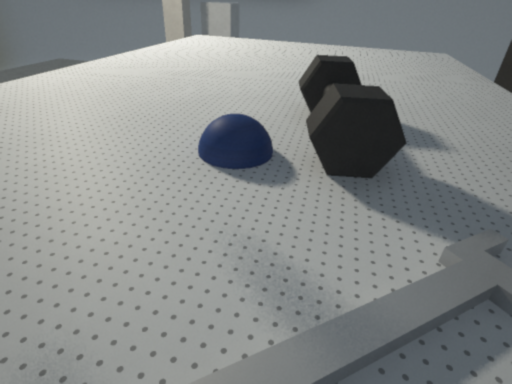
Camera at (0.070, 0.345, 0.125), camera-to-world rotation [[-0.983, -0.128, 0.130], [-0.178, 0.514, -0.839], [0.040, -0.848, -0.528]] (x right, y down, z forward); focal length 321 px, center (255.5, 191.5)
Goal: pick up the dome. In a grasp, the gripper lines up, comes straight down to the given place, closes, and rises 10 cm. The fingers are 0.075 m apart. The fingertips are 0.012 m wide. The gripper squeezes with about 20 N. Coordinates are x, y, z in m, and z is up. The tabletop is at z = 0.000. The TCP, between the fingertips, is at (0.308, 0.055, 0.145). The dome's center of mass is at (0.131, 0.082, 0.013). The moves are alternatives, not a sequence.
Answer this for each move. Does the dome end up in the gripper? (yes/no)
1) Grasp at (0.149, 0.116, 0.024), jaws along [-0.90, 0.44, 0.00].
no
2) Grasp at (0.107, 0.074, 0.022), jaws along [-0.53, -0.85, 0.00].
no
